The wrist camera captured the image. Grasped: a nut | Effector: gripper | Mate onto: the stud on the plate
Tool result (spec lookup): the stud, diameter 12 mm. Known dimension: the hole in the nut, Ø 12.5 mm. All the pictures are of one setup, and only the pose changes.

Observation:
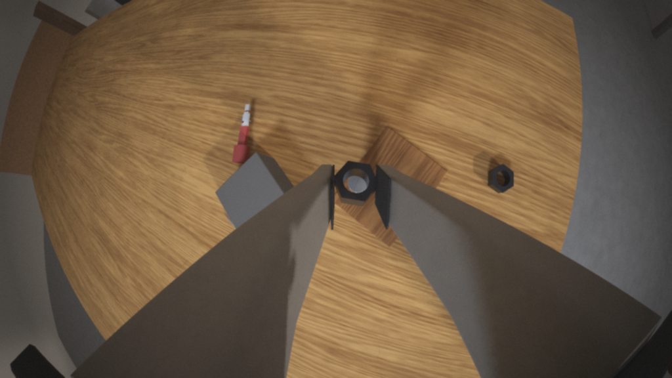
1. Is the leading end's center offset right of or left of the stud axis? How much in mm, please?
0.3 mm right

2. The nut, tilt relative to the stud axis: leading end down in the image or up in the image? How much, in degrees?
14.3 degrees down

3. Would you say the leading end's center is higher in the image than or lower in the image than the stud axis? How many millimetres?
3.5 mm lower

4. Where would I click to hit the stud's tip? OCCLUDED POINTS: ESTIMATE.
[357, 182]

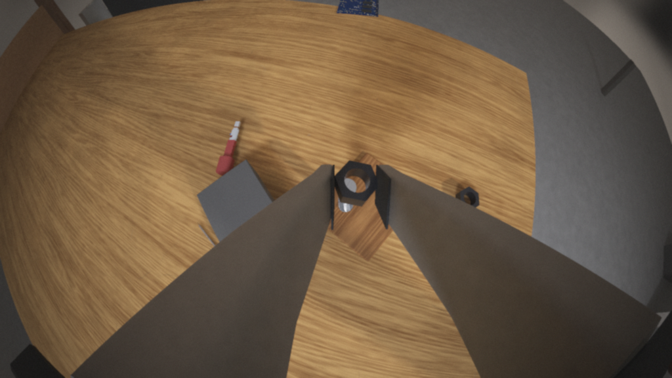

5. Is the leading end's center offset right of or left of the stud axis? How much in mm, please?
3.8 mm right

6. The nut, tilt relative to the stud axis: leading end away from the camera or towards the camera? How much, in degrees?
1.0 degrees towards

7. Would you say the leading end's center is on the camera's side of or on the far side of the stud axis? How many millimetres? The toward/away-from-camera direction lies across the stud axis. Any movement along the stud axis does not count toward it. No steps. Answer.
8.9 mm to the camera's side

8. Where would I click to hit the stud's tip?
[347, 186]

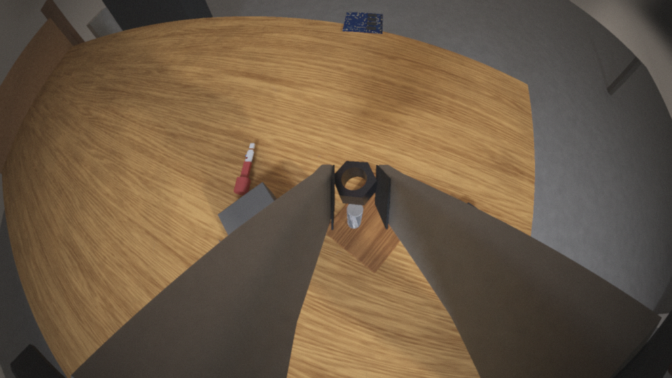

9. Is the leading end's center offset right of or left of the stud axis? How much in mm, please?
0.1 mm left

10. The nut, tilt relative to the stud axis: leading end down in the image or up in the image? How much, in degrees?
6.0 degrees down

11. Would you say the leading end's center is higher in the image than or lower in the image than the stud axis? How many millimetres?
1.6 mm lower

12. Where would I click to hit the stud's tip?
[355, 208]

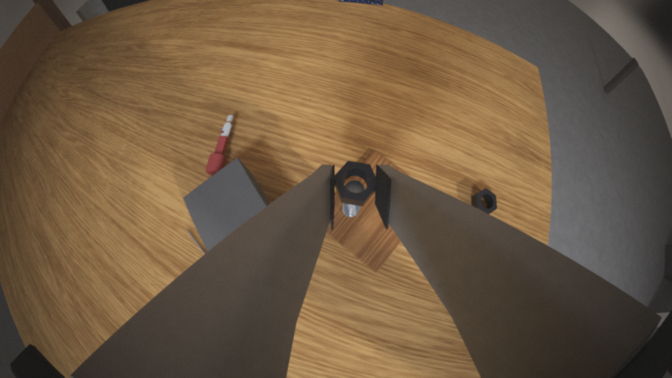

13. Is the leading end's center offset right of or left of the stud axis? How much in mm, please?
0.0 mm

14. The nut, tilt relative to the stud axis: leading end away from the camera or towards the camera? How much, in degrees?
0.0 degrees

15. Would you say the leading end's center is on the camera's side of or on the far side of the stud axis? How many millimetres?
0.0 mm

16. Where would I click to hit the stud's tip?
[354, 189]

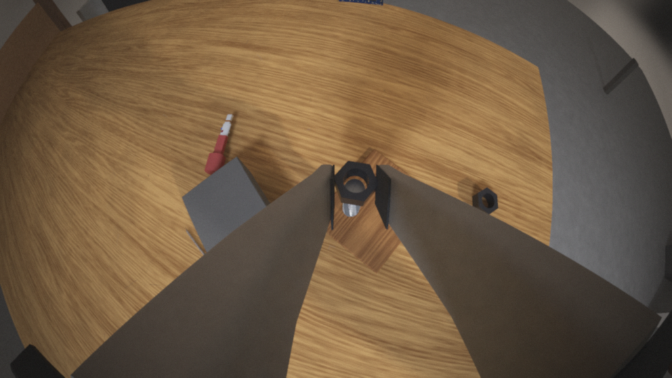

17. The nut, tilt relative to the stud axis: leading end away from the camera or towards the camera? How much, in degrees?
0.1 degrees away

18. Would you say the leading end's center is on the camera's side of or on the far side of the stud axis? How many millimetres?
0.1 mm to the camera's side

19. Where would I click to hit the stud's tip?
[354, 188]

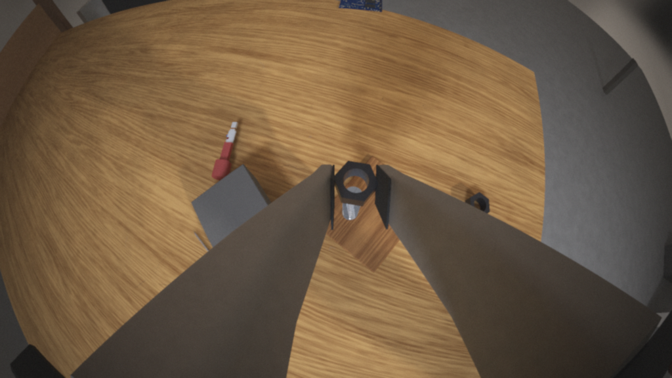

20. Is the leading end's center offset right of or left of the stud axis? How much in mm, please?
0.0 mm

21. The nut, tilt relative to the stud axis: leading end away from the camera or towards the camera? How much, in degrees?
0.0 degrees

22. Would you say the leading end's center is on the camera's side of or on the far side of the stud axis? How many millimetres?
0.1 mm to the far side

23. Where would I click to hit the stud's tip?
[353, 195]
